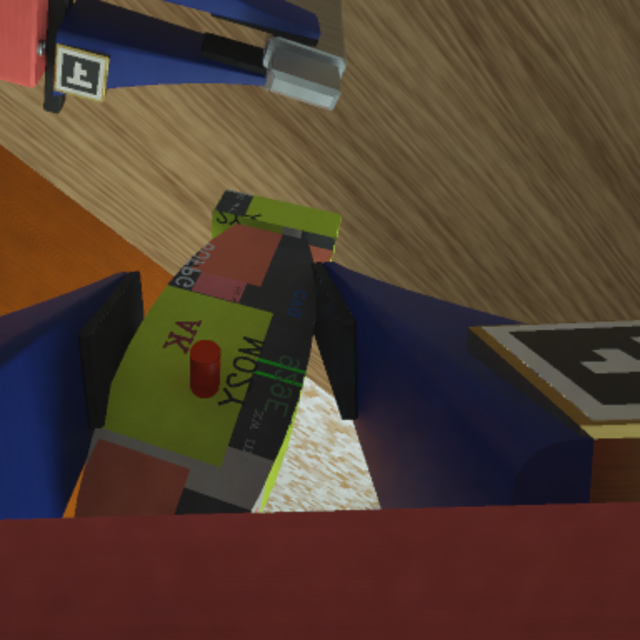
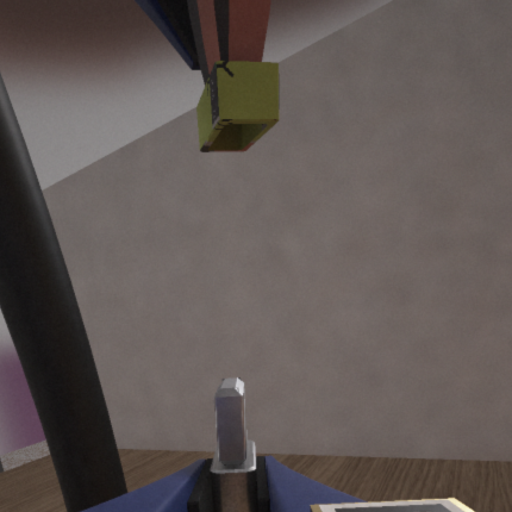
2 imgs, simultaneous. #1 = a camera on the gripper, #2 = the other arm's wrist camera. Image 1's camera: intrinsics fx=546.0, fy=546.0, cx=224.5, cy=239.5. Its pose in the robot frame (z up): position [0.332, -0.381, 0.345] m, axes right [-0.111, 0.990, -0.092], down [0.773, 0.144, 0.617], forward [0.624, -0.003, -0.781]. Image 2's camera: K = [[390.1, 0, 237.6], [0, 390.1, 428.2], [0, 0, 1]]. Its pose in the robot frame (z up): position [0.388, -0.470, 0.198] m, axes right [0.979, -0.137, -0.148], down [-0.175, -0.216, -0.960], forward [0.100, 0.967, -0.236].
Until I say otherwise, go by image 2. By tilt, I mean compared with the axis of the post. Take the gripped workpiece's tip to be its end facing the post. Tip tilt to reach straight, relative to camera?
11° toward the camera.

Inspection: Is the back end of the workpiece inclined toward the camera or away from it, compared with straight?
The back end is inclined 11° toward the camera.

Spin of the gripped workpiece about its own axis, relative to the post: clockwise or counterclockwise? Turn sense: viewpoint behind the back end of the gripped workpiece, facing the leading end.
Counterclockwise

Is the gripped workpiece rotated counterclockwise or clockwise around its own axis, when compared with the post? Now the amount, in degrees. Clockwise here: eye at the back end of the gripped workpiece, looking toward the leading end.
Counterclockwise, 14 degrees

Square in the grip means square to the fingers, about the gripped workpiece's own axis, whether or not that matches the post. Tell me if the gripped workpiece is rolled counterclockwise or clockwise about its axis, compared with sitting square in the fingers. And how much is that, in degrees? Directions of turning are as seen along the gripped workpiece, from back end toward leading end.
Clockwise, 6 degrees

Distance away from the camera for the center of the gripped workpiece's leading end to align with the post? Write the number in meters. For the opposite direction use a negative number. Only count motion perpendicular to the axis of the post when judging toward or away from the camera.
0.0025

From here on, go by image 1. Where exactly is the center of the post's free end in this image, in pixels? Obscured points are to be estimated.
(302, 93)

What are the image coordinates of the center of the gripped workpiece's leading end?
(279, 221)

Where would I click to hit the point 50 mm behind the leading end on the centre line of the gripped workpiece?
(210, 395)

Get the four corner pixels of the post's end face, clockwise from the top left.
(272, 75), (337, 96), (330, 110), (267, 90)

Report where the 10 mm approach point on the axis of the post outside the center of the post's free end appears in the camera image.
(301, 109)

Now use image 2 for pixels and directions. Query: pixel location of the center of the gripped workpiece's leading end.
(234, 138)

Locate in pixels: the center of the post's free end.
(229, 382)

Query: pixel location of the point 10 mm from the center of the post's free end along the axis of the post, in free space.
(227, 344)

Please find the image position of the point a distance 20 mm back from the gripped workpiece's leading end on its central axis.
(229, 19)

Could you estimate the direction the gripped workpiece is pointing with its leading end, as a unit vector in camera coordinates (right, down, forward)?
[0.05, 0.90, 0.43]

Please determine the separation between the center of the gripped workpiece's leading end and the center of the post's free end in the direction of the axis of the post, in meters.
0.0556 m

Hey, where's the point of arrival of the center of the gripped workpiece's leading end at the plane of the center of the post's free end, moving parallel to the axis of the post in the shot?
(248, 382)

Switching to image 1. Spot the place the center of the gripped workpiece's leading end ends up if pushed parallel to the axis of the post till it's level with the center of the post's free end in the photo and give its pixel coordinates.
(289, 104)
